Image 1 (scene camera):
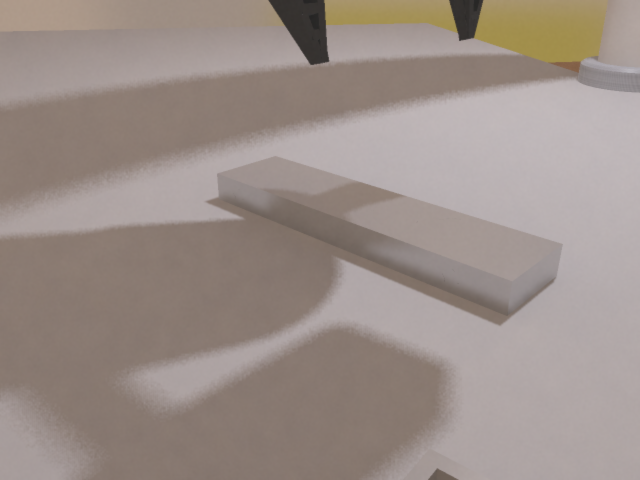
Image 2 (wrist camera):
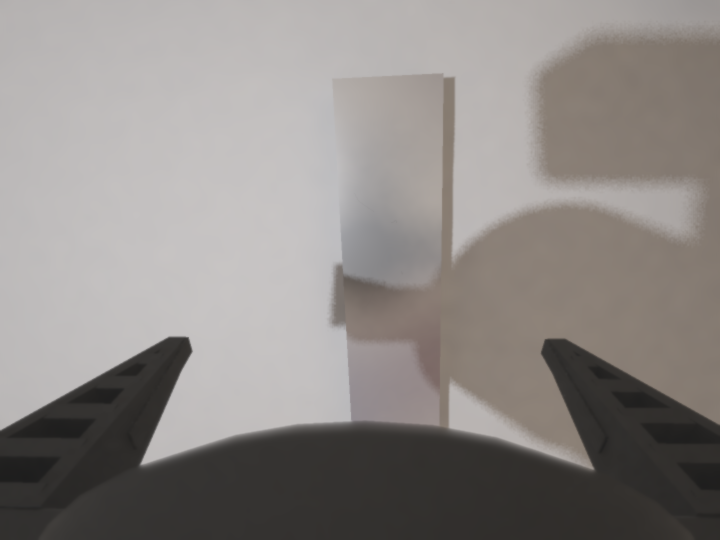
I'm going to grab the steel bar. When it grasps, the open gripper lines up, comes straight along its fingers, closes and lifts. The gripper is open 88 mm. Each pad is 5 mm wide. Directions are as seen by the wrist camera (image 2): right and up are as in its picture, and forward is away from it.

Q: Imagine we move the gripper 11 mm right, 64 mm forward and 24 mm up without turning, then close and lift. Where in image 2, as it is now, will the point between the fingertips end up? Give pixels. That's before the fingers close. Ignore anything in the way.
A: (390, 257)

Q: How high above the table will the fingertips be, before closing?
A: 12 mm

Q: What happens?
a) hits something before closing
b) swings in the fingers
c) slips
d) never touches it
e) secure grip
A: e

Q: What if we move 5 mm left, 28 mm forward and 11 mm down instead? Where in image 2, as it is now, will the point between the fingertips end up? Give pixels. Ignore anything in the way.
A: (348, 361)

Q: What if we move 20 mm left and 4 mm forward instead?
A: (287, 342)
